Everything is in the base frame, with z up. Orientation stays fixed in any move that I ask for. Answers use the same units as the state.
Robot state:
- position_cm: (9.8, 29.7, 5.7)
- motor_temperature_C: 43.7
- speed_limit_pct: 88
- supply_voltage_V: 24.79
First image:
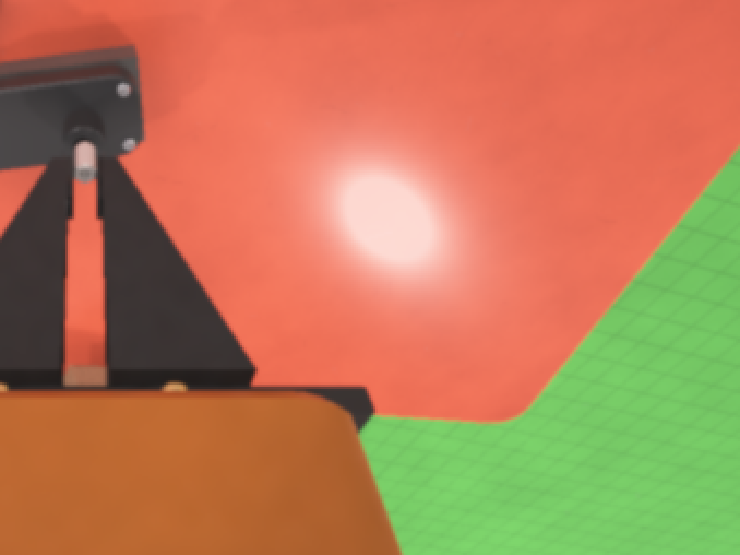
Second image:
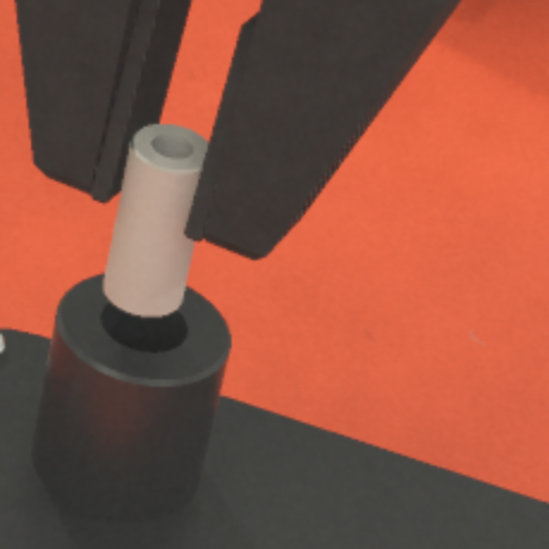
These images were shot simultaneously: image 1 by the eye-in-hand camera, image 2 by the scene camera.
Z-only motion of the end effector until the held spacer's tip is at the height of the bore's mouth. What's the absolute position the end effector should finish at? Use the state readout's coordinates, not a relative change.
(9.8, 29.7, 5.3)
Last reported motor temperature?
43.7 C
